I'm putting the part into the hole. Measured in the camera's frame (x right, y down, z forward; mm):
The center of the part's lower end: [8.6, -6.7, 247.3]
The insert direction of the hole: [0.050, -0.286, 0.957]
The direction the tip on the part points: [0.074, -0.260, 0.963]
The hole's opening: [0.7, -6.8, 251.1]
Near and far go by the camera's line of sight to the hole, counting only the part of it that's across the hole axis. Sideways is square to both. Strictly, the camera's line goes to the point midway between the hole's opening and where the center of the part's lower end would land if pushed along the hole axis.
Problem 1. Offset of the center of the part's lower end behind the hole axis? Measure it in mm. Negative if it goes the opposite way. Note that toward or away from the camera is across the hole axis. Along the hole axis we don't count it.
-1.9
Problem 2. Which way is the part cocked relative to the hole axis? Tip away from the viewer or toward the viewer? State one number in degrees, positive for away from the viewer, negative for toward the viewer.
+1
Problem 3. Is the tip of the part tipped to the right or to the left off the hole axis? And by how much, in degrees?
2° right
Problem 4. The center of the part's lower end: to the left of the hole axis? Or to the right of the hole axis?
right
